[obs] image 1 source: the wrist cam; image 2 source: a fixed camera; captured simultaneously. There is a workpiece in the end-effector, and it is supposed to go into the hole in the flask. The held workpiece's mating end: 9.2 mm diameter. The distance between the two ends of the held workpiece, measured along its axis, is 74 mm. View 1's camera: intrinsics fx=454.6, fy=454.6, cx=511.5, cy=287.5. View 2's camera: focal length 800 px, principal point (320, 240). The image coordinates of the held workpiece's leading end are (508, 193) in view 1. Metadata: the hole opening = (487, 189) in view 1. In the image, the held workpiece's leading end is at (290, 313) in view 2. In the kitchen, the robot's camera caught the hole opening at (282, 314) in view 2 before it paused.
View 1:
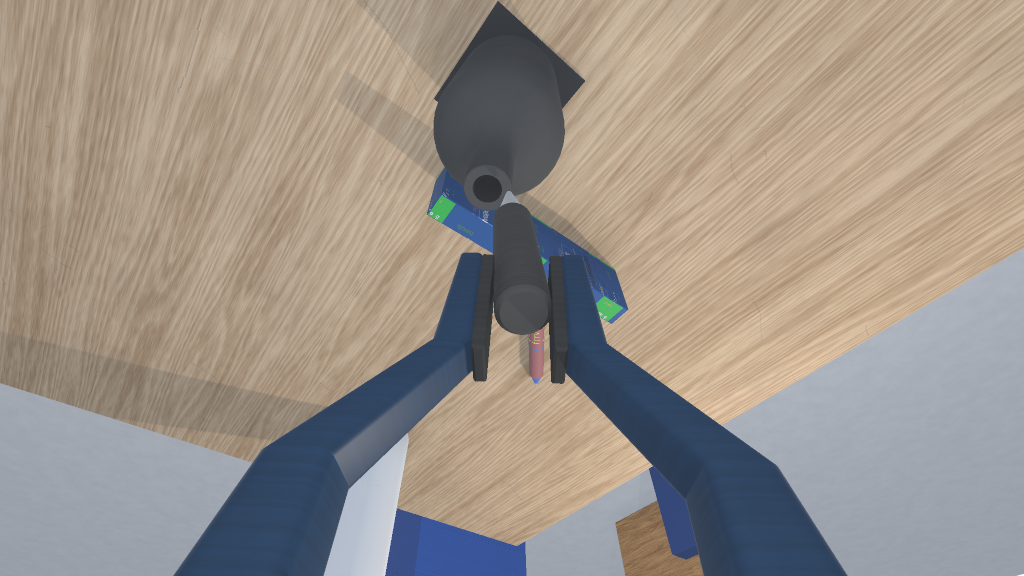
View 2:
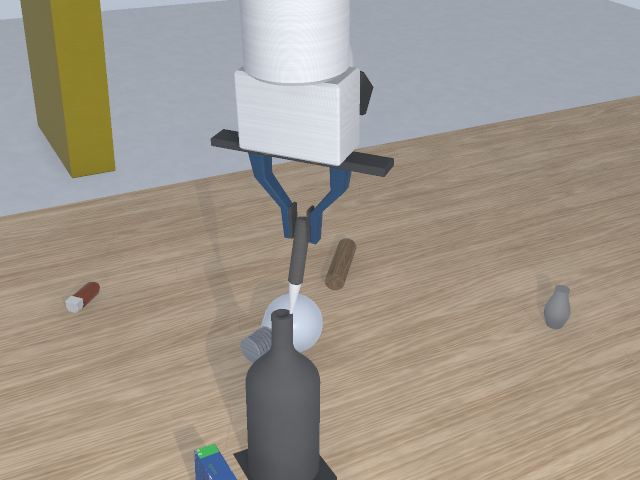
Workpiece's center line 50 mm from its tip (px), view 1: (516, 257)
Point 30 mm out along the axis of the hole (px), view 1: (478, 232)
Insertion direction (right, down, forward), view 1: [0.04, -0.58, 0.81]
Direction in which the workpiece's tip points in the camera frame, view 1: [-0.04, -0.47, 0.88]
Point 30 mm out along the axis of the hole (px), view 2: (281, 278)
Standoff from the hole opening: 2.8 mm
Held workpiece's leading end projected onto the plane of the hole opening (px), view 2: (290, 316)
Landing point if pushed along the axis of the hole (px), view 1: (509, 190)

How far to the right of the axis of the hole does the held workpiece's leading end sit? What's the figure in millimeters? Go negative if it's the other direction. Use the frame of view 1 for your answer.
7.2

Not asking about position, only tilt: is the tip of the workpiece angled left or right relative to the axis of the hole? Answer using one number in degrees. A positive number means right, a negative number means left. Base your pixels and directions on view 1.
-3

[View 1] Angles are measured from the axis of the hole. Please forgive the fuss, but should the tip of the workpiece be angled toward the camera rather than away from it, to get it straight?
Yes

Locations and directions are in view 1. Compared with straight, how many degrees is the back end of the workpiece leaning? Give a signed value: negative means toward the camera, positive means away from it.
-8°

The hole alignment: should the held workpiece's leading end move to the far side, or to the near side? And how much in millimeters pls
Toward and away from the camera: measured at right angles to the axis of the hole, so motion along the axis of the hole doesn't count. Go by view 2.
Far side, 3.4 mm

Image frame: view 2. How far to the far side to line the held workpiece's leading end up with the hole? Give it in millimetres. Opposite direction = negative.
3.4
